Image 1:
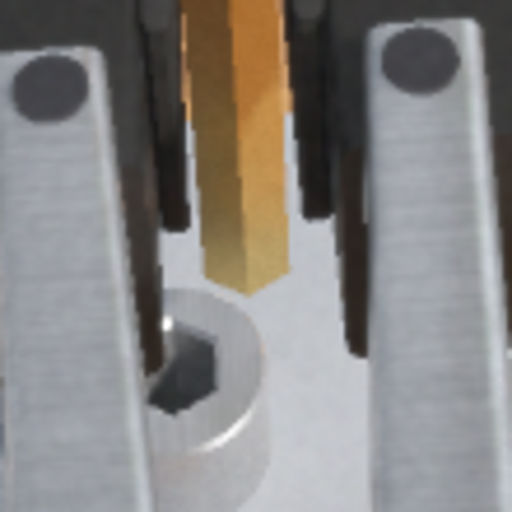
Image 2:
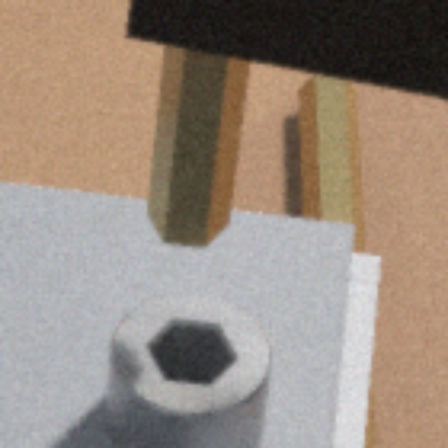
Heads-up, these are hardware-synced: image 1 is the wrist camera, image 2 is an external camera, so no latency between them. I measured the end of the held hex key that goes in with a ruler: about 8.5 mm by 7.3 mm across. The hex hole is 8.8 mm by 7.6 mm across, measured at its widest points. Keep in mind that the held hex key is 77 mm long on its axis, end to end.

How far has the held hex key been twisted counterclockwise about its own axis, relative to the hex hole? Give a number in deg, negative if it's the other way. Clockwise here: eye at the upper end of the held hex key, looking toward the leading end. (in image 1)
0

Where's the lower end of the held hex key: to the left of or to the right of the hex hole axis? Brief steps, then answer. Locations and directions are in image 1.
Leading end at [245, 257], hex hole at [172, 366]
Gap along the axis ≈ 11.6 mm
Pushed straight in, it lands at [251, 341]
Its miss has a component of 81.3 px right
Scale that way ≈ 11.36 px/mm
Offset = 81.3 / 11.36 = 7.2 mm
So: right

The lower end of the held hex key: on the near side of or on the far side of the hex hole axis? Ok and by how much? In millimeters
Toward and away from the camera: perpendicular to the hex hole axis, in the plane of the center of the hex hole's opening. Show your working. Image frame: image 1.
Image 1: leading end at [245, 257], hex hole at [172, 366]
Image 2: leading end at [187, 222], hex hole at [191, 351]
Let g be the gap along the axis, d the offset away from image 1's camera, and s the offset to the right in image 1
s ≈ 7.2 mm
In image 1 it looks 7.8 mm out along the axis: 0.57 g + 0.82 d - 0.02 s = 7.8
In image 2 it looks -1.7 mm across the axis (right is positive): -1.0 d - 0.01 s = -1.7
Solving: g = 11.6 mm, d = 1.6 mm
So: far side, 1.6 mm

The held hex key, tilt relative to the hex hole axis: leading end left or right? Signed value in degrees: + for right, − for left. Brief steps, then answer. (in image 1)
Leading end at [245, 257]
20 mm back along its center line: [235, 101]
If it were straight, that would be at [234, 98]
The difference has a component of 1.1 px right
At about 12.37 px/mm, that's 1.1 / 12.37 = 0.1 mm
Its upper end leans asin(0.1 / 20) = 0° that way
So: 0
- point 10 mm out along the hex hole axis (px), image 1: [165, 294]
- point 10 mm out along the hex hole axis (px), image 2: [197, 287]
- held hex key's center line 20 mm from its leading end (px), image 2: [203, 84]
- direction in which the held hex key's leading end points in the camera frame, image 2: [-0.04, 0.70, 0.71]
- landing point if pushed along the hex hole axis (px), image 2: [180, 297]

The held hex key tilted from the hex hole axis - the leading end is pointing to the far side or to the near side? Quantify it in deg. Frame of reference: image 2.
0 deg
